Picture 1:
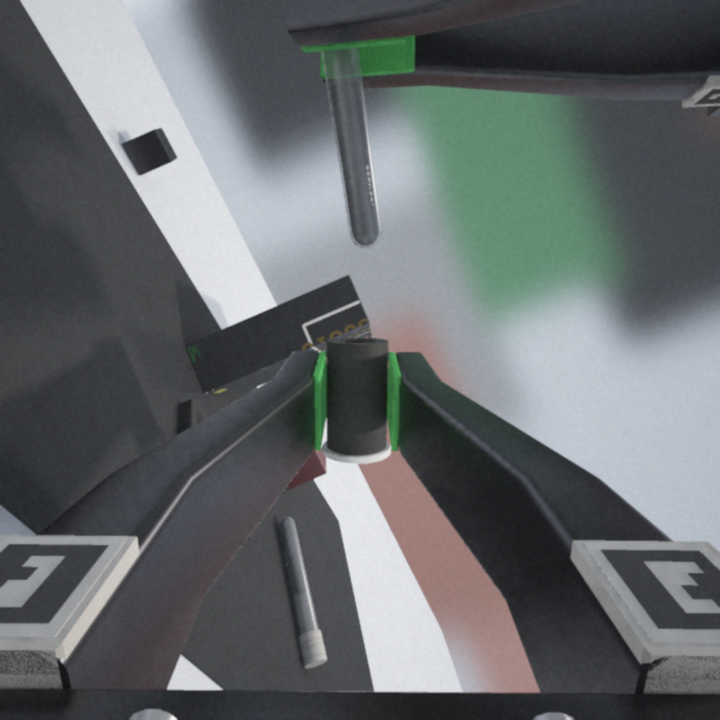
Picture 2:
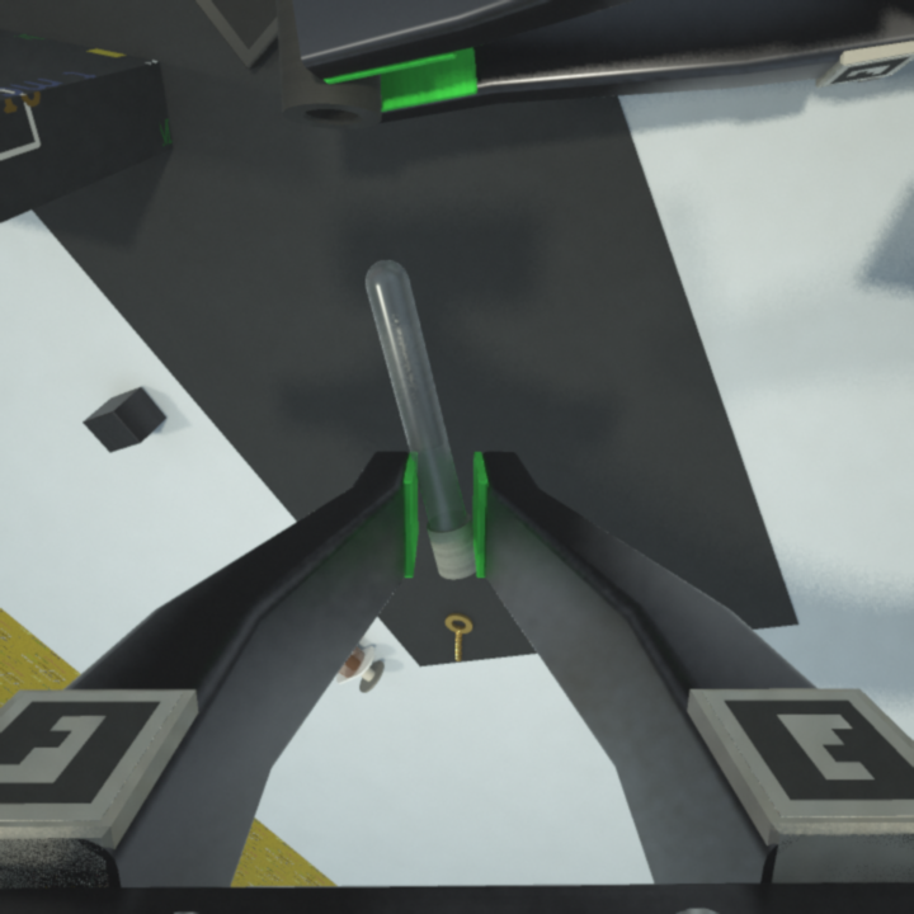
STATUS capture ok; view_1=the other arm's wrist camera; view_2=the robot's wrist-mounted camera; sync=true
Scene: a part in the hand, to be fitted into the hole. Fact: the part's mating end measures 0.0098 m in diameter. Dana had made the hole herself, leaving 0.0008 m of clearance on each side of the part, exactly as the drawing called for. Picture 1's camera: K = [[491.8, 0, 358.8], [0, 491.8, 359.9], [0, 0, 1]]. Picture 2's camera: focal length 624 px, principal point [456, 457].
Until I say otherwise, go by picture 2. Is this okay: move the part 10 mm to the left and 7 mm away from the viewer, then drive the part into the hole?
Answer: Not yet. Swing the part's tail end 14° to the left and 5° toward the viewer, pivoting on its tip. Then make that move, and guide it straight in.
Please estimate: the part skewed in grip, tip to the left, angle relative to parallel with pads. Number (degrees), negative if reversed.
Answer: +13
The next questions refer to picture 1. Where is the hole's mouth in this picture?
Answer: [357, 340]
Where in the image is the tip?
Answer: [368, 247]
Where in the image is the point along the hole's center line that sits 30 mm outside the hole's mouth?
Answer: [358, 250]
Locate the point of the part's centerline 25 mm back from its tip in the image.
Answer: [355, 161]
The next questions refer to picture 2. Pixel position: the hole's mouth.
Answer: [332, 117]
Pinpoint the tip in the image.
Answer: [381, 261]
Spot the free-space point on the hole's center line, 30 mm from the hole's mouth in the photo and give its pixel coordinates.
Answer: [338, 261]
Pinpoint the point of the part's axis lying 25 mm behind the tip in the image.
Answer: [409, 368]
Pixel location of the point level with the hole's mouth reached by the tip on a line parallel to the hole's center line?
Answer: [378, 111]
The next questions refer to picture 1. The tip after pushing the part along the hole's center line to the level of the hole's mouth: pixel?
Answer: [366, 344]
